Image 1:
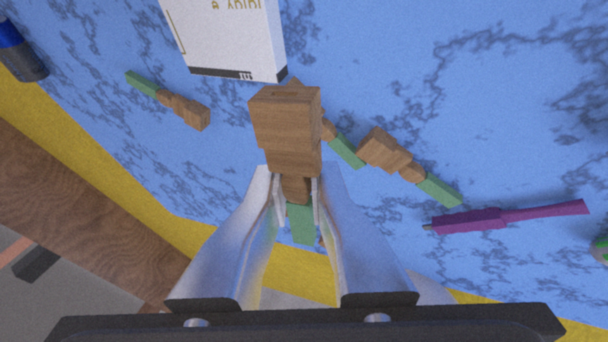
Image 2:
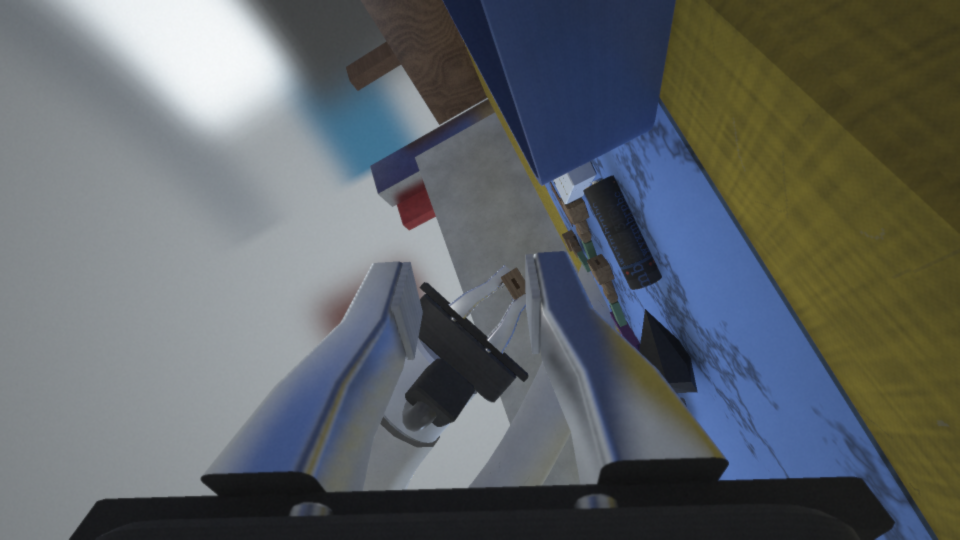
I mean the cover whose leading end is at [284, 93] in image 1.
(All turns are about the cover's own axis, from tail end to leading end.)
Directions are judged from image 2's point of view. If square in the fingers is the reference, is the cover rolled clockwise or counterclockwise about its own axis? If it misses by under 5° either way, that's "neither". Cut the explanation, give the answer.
Clockwise

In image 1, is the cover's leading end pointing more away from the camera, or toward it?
Toward

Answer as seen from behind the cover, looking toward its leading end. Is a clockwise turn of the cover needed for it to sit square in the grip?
Yes

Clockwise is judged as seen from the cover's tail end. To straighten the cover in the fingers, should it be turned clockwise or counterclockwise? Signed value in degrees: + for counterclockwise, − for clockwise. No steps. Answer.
-17

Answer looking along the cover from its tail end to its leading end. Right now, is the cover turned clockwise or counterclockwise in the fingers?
Counterclockwise
